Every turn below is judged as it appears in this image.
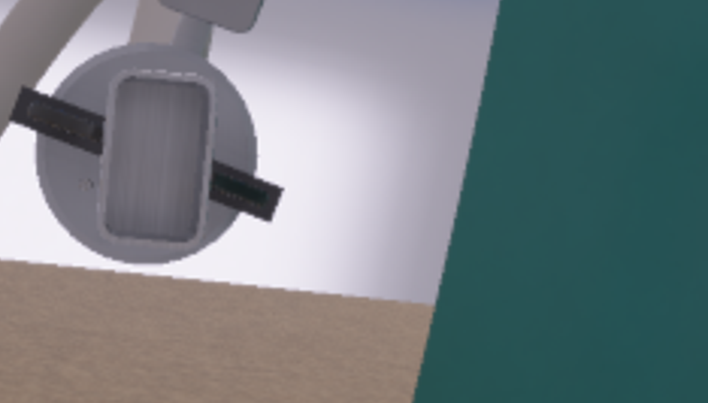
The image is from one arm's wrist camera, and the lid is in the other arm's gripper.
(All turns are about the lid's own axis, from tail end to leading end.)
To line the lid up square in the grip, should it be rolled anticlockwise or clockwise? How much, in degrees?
Clockwise, 16°

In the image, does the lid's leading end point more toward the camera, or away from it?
Toward
